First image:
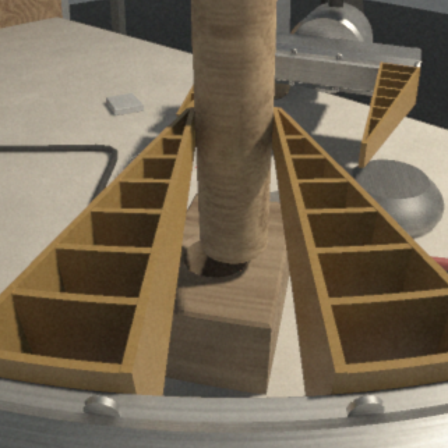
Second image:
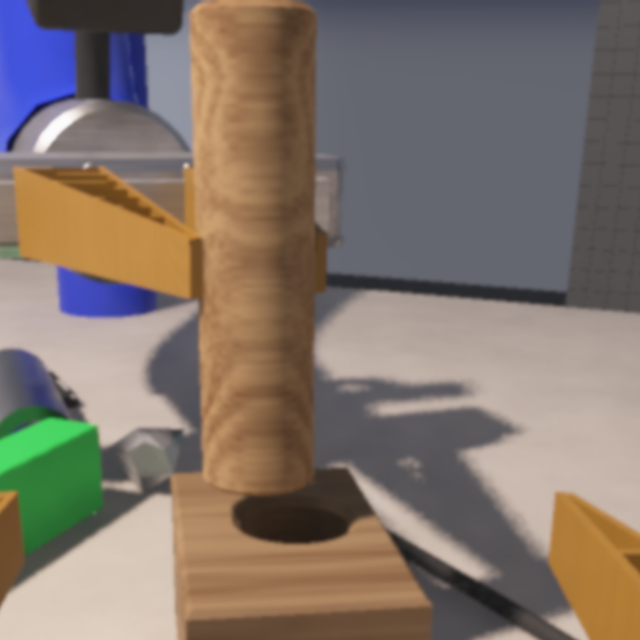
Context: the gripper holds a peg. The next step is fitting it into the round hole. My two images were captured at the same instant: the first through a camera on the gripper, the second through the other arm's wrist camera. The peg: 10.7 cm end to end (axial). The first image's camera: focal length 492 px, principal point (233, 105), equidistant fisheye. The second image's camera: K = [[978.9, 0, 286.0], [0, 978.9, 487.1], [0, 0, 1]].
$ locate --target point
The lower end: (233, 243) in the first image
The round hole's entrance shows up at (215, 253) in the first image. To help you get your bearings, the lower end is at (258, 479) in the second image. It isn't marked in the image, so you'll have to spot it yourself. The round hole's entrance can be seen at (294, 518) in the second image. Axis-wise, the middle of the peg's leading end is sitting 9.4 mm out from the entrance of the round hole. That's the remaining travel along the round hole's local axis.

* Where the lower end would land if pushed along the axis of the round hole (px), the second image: (258, 514)
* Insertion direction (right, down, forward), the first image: [0.00, 0.93, 0.36]
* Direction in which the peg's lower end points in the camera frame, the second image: [0.00, 0.95, 0.32]
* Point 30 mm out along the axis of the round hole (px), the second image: (296, 403)
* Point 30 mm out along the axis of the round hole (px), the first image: (214, 194)
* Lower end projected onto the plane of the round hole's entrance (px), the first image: (233, 261)
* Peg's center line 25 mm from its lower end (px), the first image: (233, 193)
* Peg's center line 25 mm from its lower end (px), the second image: (257, 381)

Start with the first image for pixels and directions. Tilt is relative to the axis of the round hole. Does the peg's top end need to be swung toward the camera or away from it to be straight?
The top end needs to be swung away from the camera.

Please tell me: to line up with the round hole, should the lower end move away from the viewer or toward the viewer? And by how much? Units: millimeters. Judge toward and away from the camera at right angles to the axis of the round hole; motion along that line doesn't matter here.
Away, 5.5 mm

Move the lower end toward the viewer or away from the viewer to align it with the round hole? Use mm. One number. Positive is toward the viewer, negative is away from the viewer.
-5.5

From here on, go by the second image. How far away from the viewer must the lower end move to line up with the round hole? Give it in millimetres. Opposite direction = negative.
-2.4

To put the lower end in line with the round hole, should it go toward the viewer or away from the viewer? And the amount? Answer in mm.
Toward, 2.4 mm

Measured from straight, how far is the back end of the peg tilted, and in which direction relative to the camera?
2°, away from the camera

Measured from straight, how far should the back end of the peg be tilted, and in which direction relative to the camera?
2°, toward the camera
